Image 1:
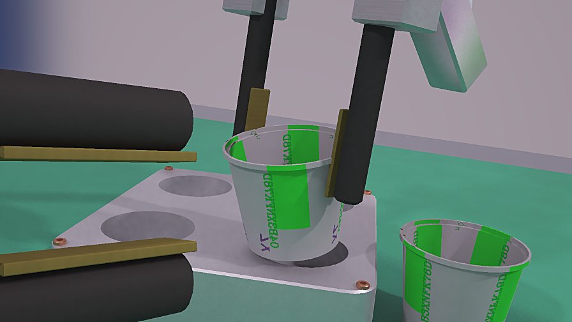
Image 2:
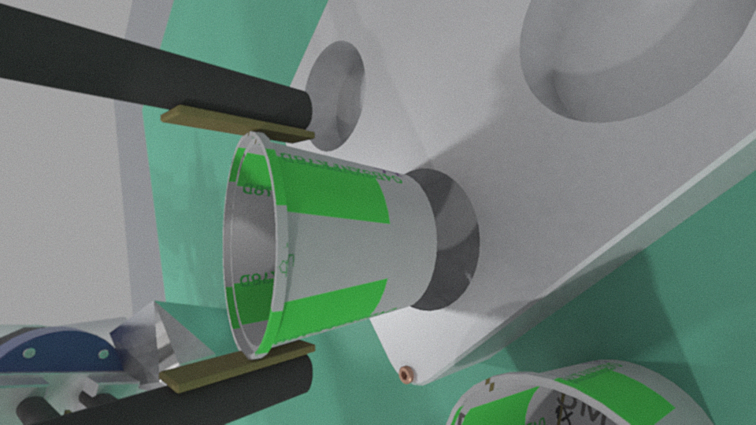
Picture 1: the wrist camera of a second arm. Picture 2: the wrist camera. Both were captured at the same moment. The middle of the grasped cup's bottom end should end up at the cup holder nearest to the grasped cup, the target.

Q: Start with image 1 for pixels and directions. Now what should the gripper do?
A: Tilt the grasped cup's back end 7° right and 7° to the far side, pivoting on its leading end. Shift the grasped cup 3.6 mm right and 3.9 mm to the far side. Then slide it straight in.
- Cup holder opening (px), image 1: (300, 247)
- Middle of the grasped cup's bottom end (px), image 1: (293, 237)
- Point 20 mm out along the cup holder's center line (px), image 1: (305, 203)
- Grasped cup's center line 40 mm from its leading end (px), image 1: (288, 149)
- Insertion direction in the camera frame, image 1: [-0.08, 0.97, 0.24]
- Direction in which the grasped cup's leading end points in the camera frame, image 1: [0.05, 0.94, 0.34]
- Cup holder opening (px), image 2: (419, 239)
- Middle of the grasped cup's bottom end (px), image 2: (393, 240)
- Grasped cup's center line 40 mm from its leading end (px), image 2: (255, 243)
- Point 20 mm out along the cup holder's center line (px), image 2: (367, 241)
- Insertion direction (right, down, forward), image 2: [0.75, 0.01, 0.66]
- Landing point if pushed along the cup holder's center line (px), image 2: (406, 239)
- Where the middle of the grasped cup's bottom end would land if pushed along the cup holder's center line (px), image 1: (292, 249)
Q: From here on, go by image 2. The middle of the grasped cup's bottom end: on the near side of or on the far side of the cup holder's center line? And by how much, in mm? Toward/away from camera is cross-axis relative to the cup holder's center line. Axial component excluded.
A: Far side, 5.3 mm
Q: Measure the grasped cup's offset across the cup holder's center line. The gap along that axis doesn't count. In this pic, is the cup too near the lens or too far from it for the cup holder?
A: Too far
